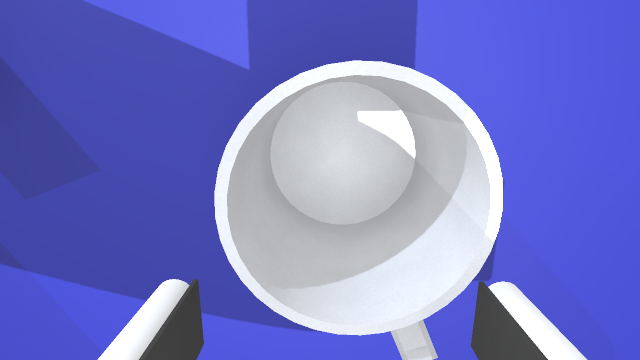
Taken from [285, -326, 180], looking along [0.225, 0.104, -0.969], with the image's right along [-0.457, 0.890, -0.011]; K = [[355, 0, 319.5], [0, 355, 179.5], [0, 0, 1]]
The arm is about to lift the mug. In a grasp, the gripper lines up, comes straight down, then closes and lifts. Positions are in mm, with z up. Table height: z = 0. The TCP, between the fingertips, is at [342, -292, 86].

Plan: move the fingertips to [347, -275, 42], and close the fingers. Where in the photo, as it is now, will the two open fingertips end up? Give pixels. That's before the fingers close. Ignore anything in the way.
[268, 276] and [461, 277]

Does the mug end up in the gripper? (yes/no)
yes
